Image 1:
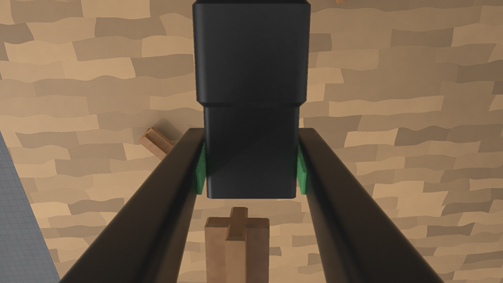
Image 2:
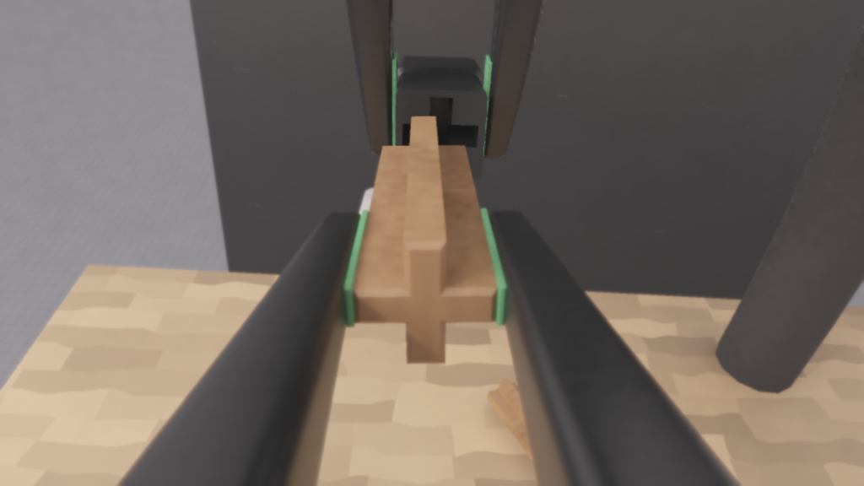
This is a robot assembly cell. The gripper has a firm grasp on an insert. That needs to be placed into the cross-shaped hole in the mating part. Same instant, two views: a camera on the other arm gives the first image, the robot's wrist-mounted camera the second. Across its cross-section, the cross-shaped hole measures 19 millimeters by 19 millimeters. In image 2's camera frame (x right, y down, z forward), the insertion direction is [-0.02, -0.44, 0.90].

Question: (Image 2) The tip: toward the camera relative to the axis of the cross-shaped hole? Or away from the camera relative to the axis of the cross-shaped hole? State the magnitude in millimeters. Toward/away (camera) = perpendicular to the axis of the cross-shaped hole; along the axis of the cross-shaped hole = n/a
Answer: 1.0 mm away

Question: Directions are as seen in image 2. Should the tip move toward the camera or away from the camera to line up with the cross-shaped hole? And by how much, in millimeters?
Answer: 1.0 mm toward

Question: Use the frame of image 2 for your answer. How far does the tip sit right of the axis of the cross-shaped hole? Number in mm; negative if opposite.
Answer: -4.2

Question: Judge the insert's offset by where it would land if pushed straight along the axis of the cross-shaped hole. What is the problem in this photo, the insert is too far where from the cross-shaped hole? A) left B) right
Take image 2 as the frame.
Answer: A
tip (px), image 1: (237, 220)
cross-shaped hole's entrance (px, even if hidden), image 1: (251, 181)
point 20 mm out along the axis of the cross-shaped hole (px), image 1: (251, 243)
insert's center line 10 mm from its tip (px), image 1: (237, 250)
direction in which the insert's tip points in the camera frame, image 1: [0.00, -0.96, -0.28]
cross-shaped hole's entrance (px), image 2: (440, 135)
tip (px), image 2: (423, 156)
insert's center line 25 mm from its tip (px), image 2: (424, 195)
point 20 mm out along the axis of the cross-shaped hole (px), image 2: (442, 160)
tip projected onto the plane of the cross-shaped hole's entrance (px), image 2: (423, 140)
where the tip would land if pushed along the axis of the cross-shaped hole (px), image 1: (237, 179)

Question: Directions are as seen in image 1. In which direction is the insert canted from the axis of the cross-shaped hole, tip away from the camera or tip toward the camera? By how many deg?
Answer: 0 degrees

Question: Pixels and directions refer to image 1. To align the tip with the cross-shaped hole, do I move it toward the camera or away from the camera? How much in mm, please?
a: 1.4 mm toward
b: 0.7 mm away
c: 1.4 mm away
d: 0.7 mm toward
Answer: a
